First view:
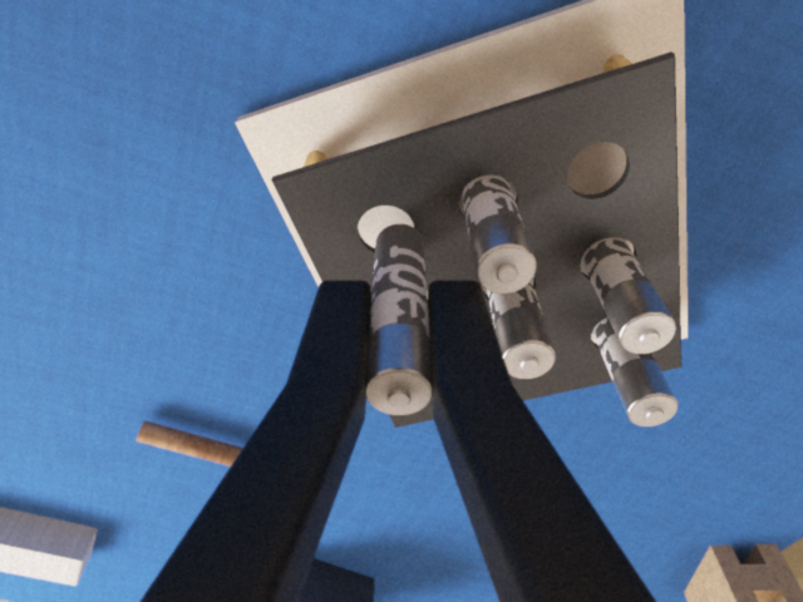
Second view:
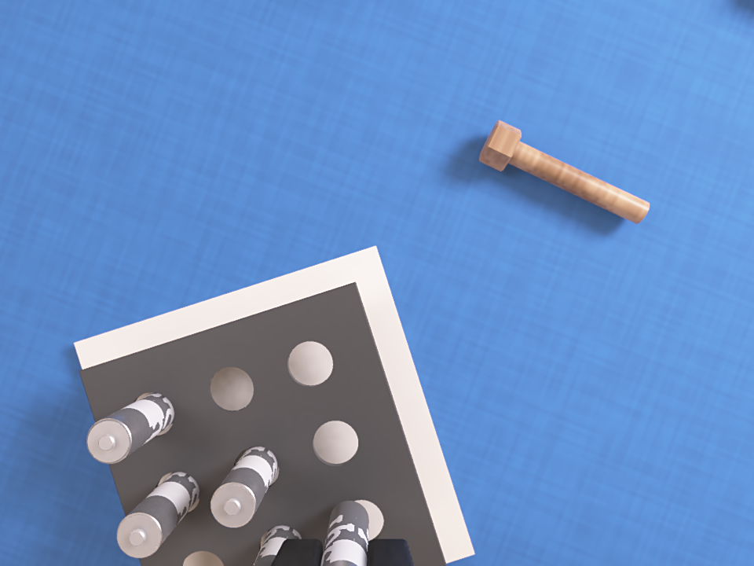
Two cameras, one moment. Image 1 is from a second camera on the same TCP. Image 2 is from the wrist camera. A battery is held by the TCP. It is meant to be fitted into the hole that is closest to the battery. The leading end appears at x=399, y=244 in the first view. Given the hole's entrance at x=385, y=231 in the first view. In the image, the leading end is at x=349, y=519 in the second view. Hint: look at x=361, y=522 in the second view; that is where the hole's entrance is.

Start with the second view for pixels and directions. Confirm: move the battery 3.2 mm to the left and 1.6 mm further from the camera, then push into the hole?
Not yet. That move goes the wrong way. Shift the battery 3.2 mm to the right and 1.6 mm further from the camera. Then slide it straight in.

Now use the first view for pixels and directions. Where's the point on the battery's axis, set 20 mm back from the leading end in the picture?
x=399, y=299

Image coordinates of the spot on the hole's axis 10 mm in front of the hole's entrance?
x=384, y=256

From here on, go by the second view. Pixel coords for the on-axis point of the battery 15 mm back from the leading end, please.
x=346, y=545

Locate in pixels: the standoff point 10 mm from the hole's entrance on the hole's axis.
x=359, y=539

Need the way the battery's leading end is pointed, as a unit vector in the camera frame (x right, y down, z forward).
[0.00, 0.00, 1.00]

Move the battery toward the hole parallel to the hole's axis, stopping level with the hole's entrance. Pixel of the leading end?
x=349, y=516

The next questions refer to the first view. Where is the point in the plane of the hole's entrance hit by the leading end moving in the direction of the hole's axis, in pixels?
x=399, y=238

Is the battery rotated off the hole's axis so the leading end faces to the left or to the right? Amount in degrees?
0°
